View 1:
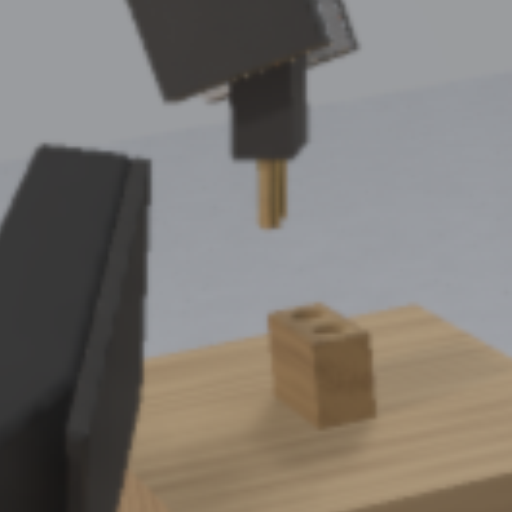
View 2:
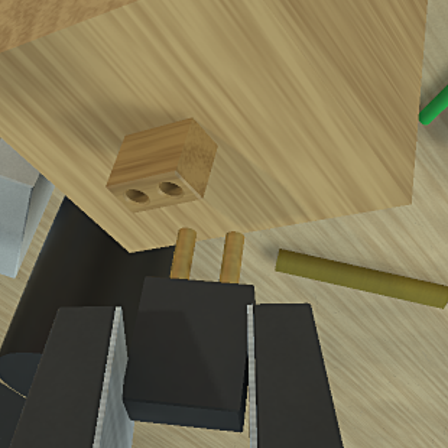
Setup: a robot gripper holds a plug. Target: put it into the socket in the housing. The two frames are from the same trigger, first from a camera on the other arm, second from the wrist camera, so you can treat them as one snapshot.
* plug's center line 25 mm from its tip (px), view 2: (187, 383)
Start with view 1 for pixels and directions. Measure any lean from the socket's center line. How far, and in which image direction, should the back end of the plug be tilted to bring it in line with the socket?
3.0° to the left
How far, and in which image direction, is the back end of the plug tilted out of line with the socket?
3.0° to the right
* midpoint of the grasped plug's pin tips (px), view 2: (211, 234)
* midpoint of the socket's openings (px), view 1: (317, 321)
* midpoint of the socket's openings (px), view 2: (153, 194)
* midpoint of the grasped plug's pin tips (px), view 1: (273, 222)
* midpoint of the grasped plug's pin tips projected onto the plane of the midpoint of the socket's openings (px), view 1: (279, 293)
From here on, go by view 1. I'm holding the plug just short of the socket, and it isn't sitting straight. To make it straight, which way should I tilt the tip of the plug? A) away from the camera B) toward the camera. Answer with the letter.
A
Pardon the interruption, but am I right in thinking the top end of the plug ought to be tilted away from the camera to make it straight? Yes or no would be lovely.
No
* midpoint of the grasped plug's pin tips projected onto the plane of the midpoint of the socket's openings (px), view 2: (225, 181)
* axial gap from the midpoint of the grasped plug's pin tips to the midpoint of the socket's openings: 11 mm
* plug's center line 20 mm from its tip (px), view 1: (269, 88)
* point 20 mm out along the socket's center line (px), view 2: (120, 290)
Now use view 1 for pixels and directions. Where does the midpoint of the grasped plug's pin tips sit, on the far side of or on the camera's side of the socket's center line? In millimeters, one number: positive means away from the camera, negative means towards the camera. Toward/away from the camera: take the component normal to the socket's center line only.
15
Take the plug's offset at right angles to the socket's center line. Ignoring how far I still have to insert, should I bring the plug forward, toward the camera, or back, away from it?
I should bring it forward.
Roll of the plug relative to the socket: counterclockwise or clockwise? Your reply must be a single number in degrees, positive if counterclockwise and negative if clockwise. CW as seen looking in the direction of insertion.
-29.9
